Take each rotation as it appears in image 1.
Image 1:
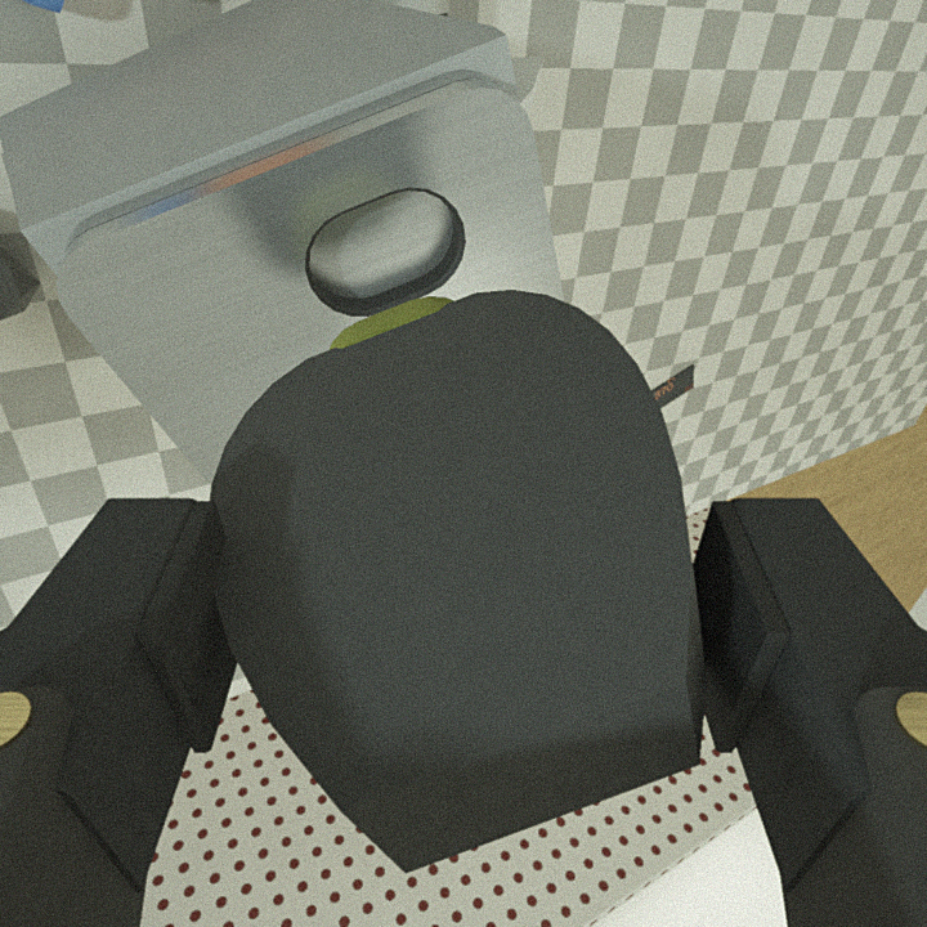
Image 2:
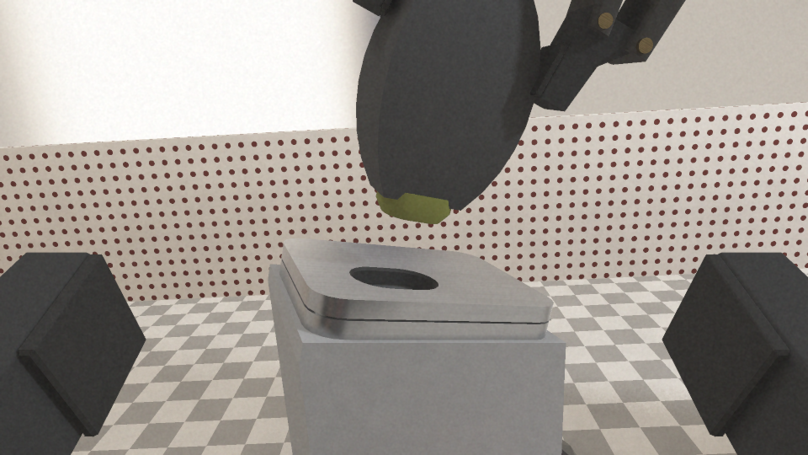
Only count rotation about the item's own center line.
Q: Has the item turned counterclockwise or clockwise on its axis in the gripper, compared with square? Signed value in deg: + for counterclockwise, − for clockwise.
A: 17
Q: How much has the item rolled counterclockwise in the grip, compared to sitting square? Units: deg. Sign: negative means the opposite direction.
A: 17
